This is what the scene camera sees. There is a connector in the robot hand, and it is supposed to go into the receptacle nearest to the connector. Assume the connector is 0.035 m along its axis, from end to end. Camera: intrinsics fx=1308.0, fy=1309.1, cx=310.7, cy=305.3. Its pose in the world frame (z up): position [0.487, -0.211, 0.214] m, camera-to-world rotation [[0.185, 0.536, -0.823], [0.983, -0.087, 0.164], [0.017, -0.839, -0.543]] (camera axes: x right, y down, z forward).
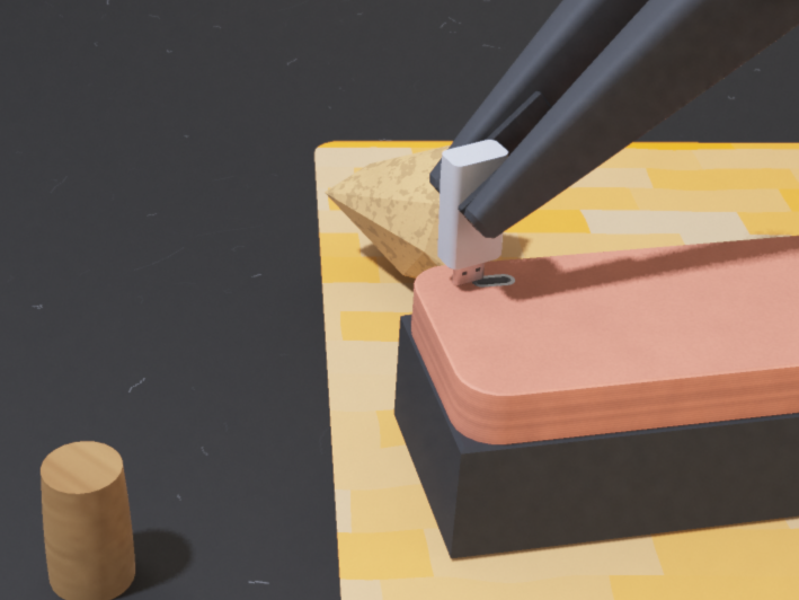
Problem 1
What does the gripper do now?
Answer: Swing the connector's top 3.8° away from the camera, pivoting on its bottom. Roll it 12.6° clockwise, as seen from its top. Shift the connector 0.006 m right and 0.002 m away from the camera. Then push it straight in.
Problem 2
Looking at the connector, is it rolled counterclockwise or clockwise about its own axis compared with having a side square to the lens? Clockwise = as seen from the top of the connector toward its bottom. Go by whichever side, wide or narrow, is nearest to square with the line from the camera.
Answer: counterclockwise
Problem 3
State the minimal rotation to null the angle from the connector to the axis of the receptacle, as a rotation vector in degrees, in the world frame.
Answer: [-3, -3, 0]
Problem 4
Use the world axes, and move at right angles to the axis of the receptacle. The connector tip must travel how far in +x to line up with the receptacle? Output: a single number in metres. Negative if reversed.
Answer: 0.001
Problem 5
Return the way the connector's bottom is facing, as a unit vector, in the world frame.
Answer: [-0.05, 0.05, -1.00]
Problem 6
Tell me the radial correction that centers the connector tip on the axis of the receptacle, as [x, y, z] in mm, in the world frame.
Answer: [0.6, 6.2, 0.0]
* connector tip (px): (468, 280)
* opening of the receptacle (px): (493, 280)
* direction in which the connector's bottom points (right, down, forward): [0.03, 0.80, 0.59]
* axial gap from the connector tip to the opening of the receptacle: 0.000 m
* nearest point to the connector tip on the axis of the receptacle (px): (493, 279)
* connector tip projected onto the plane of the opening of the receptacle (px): (467, 281)
